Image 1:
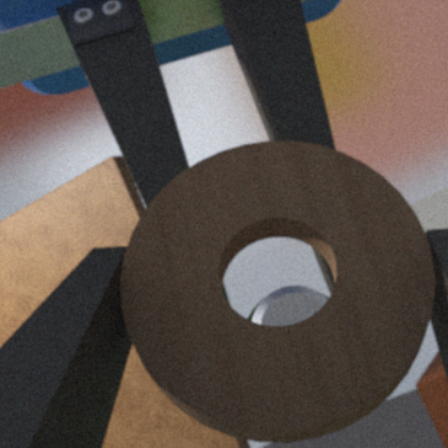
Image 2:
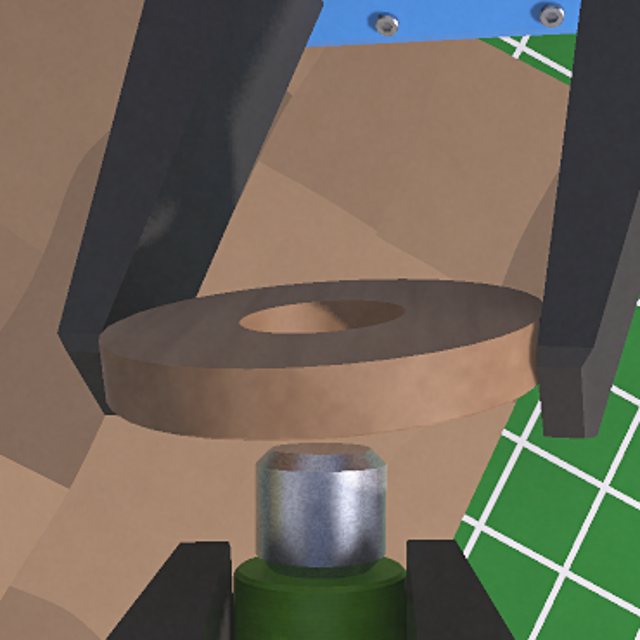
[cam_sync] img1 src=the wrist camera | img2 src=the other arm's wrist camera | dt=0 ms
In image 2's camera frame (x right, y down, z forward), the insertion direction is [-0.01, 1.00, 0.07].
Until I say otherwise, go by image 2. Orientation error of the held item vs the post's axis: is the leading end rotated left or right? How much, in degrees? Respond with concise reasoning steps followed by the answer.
Leading end at (327, 375)
10 mm back along its center line: (321, 298)
If it were straight, that would be at (327, 297)
The difference has a component of 6.0 px left
At about 7.9 px/mm, that's 6.0 / 7.9 = 0.8 mm
Its rear end leans asin(0.8 / 10) = 5° that way, so its leading end points right
Answer: Right, 5°

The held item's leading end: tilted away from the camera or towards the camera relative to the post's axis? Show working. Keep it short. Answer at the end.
If it were straight, the held item would be seen about 87° from end-on
It's seen about 76° from end-on
Its rear end leans 87 - 76 = 11° towards the camera, so its leading end points away from the camera
Answer: Away

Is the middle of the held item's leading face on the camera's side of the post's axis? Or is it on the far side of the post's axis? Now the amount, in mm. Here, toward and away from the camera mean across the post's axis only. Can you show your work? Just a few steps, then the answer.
Leading end at (327, 375), post at (321, 448)
Gap along the axis ≈ 10.1 mm
Pushed straight on, it lands at (326, 454)
Its miss has a component of 5.8 px towards the camera
Scale that way ≈ 0.92 px/mm
Offset = 5.8 / 0.92 = 6.3 mm
Answer: Camera's side, 6.3 mm
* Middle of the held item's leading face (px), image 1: (278, 287)
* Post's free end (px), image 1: (295, 327)
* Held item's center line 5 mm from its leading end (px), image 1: (277, 276)
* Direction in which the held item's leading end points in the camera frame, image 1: [0.02, 0.56, 0.83]
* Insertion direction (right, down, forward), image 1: [0.03, 0.38, 0.93]
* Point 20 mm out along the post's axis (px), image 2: (321, 299)
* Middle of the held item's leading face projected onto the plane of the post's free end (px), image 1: (280, 298)

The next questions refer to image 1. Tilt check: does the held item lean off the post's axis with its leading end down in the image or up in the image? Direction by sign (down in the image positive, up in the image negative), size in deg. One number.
12

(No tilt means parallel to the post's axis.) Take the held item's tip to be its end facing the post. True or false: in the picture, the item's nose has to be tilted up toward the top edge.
True
